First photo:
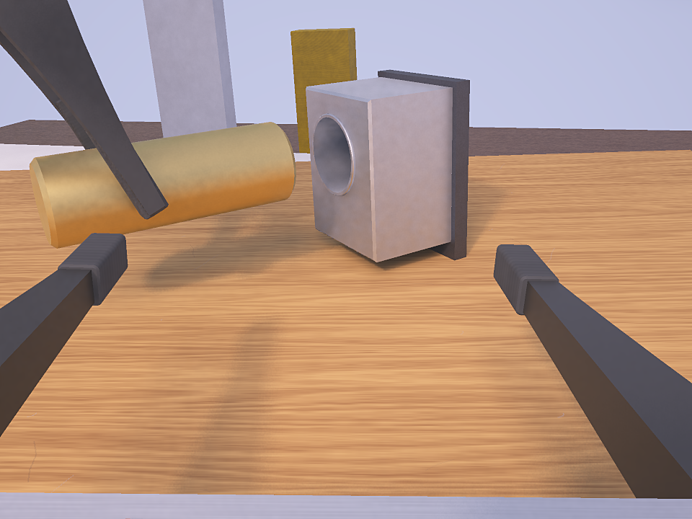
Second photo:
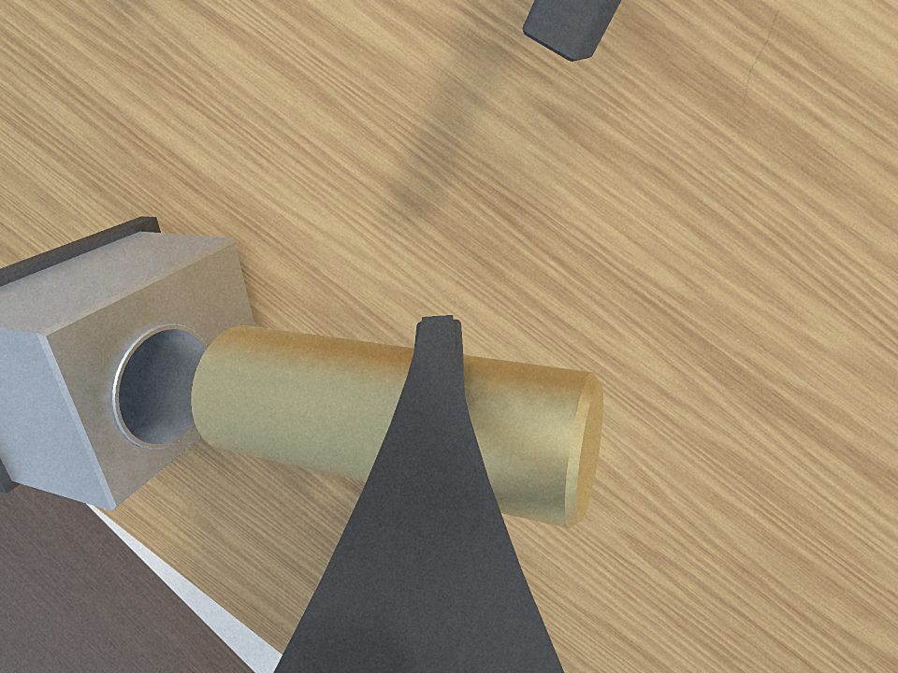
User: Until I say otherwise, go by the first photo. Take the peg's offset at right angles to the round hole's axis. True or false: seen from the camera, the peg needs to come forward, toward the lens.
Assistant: False

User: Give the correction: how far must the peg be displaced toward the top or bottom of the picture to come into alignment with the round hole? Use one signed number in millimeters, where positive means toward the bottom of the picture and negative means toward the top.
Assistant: +1.6 mm

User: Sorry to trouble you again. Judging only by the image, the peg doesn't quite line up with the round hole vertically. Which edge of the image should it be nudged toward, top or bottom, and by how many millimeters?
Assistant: Bottom, 1.6 mm
